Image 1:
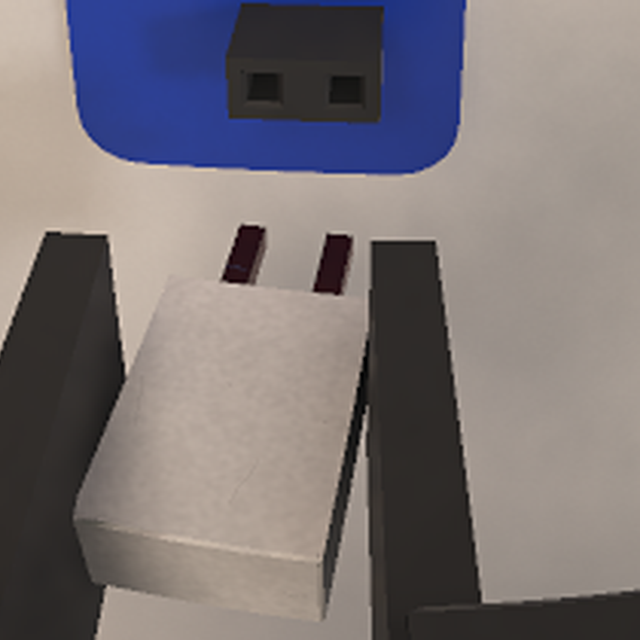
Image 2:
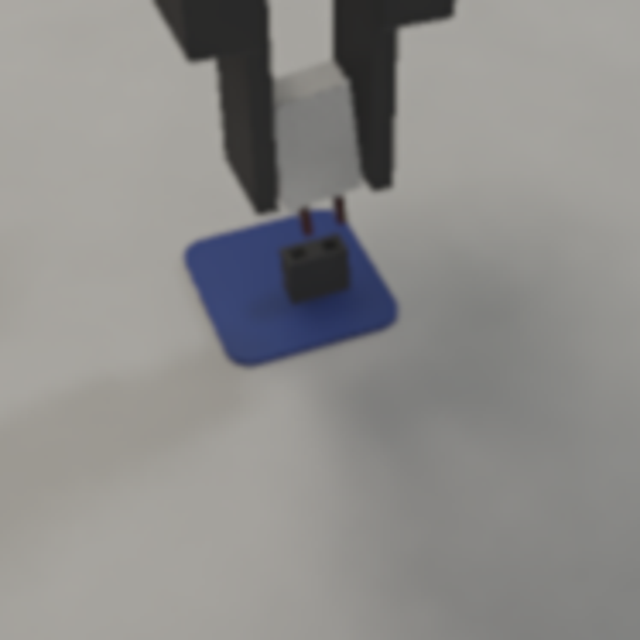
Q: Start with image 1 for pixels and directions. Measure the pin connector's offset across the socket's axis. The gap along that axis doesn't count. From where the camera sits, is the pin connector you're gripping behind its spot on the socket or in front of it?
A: Behind
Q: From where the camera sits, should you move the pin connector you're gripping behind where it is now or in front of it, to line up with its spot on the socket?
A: In front
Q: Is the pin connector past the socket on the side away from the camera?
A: Yes
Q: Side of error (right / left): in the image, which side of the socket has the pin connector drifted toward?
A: Right
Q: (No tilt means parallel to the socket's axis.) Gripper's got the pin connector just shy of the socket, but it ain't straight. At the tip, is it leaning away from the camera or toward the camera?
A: Toward
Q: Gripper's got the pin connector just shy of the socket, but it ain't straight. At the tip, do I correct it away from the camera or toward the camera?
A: Away
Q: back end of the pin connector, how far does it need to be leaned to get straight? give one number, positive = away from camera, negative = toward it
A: -4°
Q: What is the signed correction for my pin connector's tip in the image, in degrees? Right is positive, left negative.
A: -5°
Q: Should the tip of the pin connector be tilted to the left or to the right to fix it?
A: The tip should be tilted to the left.
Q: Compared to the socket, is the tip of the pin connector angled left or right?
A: Right.
